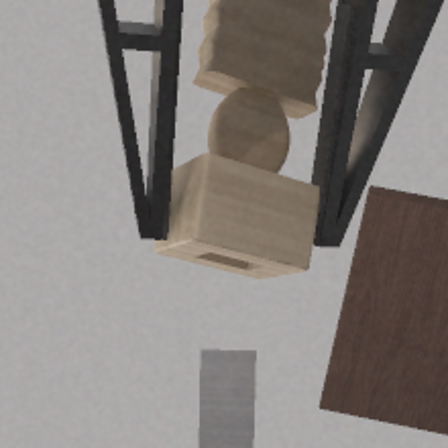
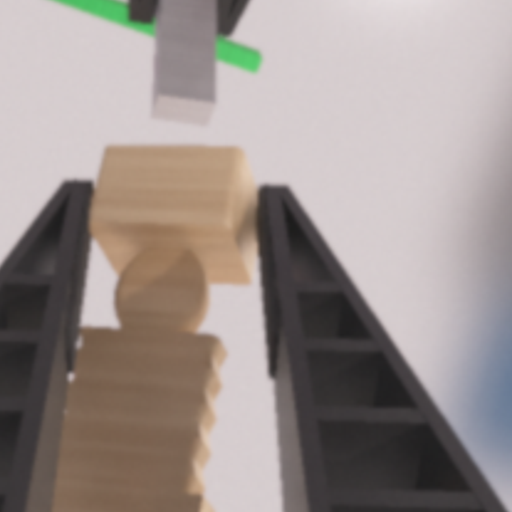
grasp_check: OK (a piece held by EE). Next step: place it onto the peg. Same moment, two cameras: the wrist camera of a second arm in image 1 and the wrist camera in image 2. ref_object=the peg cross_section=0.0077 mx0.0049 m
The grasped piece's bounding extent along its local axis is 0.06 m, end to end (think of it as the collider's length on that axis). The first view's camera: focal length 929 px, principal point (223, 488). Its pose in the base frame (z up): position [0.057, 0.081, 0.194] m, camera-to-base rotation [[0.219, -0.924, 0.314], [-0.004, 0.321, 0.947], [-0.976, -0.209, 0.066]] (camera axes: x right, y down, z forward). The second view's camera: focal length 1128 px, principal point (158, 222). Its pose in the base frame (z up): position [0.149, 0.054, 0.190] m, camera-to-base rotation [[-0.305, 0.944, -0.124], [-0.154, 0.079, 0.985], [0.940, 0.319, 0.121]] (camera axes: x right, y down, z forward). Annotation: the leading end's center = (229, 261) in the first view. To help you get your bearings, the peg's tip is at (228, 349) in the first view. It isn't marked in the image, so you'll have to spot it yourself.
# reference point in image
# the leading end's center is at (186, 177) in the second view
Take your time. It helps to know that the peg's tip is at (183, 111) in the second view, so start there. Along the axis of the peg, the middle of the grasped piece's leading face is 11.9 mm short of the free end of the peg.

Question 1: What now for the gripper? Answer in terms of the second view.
Tilt the piece's back end 9° to the right and 4° toward the viewer, pivoting on its leading end. Twist it 25° clockwise, as seen from its back end. Shift the piece 2.0 mm away from the viewer. Then slide it straight on.
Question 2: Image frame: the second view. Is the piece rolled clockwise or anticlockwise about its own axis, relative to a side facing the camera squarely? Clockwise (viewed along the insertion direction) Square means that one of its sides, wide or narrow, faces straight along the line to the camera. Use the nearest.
Anticlockwise
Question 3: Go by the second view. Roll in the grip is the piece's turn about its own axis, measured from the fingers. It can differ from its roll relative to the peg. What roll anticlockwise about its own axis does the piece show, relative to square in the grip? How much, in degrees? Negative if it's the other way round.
+15
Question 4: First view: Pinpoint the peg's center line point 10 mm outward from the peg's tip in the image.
(230, 276)
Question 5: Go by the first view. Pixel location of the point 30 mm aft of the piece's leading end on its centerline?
(264, 38)
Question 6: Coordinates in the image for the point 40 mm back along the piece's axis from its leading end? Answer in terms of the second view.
(122, 492)
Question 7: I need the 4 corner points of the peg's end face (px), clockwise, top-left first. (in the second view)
(158, 95), (216, 103), (207, 126), (151, 118)
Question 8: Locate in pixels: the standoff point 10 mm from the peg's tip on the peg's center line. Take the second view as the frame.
(182, 173)
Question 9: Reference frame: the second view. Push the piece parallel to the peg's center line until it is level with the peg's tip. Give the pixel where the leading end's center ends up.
(187, 101)
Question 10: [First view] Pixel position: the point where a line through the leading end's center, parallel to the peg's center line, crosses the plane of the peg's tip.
(227, 349)
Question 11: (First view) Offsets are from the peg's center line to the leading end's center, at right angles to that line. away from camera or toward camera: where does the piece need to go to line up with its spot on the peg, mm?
away from camera, 2.1 mm
